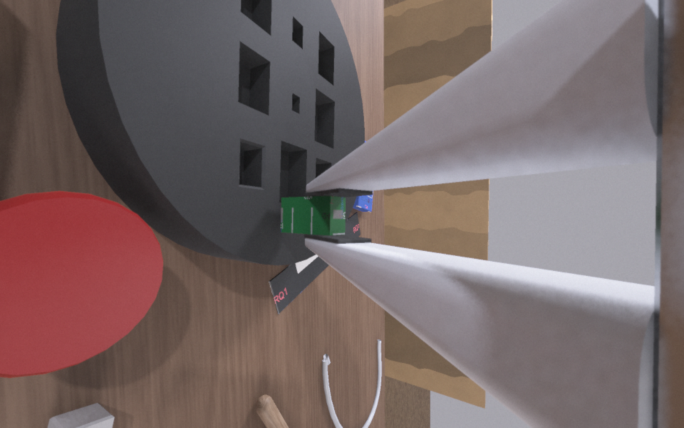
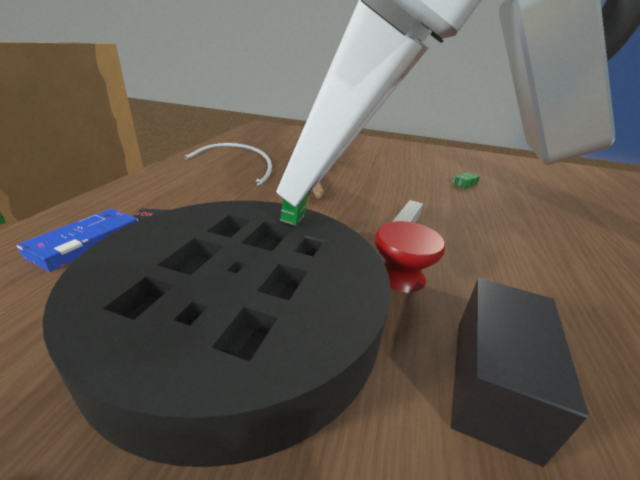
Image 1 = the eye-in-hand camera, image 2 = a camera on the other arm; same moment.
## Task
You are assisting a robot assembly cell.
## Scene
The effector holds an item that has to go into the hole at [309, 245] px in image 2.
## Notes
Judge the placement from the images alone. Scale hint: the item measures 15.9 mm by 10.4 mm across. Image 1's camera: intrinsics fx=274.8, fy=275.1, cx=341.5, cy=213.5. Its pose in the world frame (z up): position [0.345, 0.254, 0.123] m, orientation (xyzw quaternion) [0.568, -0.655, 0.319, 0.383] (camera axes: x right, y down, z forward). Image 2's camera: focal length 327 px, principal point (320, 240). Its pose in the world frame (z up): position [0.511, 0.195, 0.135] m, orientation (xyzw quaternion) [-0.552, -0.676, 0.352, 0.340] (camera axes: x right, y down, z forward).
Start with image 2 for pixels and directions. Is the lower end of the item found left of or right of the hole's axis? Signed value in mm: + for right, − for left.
-10.6
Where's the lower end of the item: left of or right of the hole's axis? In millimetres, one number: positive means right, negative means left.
-10.6
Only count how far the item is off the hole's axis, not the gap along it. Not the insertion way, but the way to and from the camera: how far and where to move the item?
26.0 mm closer to the camera
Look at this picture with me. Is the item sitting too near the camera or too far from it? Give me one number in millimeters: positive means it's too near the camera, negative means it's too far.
-26.0 mm
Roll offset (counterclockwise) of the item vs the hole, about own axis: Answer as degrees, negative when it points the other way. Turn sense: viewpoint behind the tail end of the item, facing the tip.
0
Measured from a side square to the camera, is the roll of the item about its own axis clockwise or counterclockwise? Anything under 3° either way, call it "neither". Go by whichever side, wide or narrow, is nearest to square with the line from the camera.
clockwise
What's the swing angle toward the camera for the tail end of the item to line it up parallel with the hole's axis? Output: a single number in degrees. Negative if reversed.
-2
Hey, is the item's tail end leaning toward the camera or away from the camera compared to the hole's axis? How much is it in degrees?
2° toward
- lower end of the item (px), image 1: (289, 215)
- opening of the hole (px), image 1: (252, 165)
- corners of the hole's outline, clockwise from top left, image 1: (241, 141), (264, 148), (262, 187), (240, 184)
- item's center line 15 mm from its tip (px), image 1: (313, 215)
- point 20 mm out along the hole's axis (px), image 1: (289, 161)
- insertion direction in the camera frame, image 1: [-0.86, -0.02, 0.50]
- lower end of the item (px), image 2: (293, 217)
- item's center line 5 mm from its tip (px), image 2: (293, 210)
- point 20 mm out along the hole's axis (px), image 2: (311, 215)
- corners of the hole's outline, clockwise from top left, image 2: (305, 236), (323, 240), (313, 255), (293, 250)
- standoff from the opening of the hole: 4.1 mm
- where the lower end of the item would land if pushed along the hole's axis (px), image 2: (292, 223)
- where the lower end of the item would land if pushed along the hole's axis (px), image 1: (282, 215)
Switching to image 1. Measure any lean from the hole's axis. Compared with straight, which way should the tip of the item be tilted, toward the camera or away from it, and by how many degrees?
Toward the camera, 6°
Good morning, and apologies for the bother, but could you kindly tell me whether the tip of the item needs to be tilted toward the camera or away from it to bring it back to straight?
Toward
